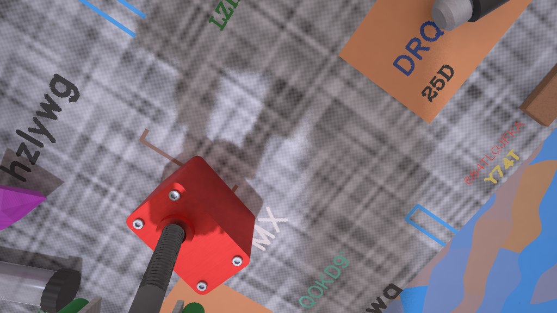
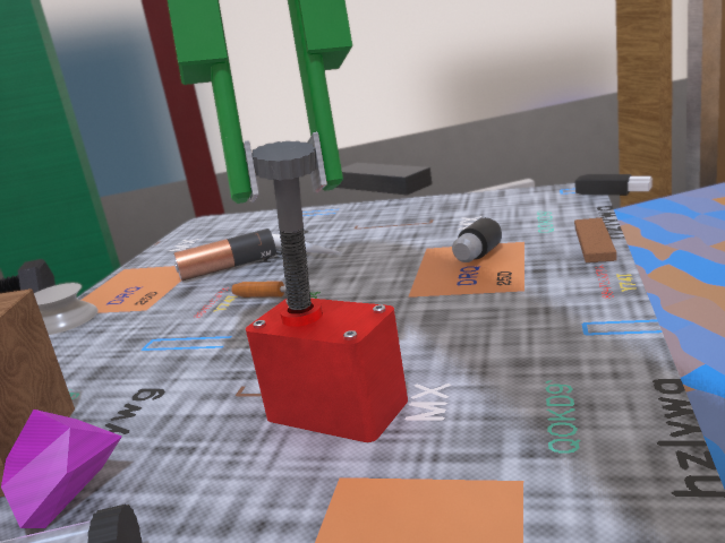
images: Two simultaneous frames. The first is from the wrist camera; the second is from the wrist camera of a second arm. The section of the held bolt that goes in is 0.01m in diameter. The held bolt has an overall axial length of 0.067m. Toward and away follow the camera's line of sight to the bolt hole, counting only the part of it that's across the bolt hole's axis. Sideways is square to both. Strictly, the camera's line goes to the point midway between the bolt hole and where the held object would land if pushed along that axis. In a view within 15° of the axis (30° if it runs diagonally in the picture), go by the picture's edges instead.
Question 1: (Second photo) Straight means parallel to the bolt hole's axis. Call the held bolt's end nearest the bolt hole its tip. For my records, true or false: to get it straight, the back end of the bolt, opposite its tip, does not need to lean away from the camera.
False

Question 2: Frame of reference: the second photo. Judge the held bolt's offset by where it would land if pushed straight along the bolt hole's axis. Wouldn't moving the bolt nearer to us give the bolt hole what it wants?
Yes

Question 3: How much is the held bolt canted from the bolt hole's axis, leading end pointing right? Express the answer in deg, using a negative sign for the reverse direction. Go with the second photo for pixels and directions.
-4.8

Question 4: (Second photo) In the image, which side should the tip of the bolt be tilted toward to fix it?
Right

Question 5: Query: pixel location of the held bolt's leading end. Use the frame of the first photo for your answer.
(173, 232)

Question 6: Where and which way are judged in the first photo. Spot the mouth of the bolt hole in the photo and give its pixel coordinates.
(174, 234)

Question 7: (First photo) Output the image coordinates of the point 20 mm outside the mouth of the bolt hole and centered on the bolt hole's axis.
(158, 260)

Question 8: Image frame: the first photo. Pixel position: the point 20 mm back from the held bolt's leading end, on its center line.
(162, 264)

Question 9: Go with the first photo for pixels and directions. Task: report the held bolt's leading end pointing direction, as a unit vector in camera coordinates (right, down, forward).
[-0.06, -0.42, 0.90]

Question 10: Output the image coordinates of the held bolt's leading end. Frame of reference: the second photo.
(299, 304)

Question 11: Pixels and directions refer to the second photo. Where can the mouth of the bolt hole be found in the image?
(300, 308)

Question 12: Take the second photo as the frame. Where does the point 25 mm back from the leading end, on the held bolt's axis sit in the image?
(293, 250)

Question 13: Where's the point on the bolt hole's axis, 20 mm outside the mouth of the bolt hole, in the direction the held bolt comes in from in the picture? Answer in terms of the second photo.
(291, 263)

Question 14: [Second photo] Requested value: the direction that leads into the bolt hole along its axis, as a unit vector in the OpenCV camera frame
[0.15, 0.93, 0.34]

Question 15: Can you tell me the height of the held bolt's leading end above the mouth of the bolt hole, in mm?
0.9

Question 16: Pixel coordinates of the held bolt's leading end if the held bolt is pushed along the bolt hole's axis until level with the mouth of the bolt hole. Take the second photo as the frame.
(299, 306)

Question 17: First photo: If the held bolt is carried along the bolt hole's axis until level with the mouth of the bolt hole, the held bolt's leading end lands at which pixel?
(174, 231)
